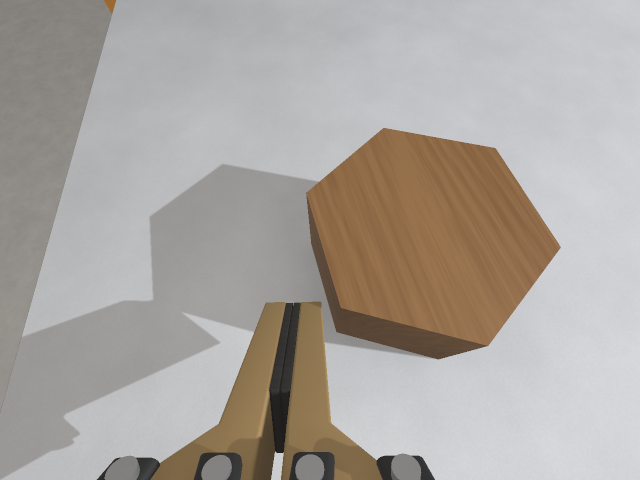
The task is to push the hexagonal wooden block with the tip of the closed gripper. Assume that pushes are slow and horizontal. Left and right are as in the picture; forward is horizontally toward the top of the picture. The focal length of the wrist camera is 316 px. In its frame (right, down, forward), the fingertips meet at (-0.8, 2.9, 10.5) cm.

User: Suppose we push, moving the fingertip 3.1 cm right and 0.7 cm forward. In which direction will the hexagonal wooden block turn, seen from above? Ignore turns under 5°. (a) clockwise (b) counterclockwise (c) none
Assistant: b
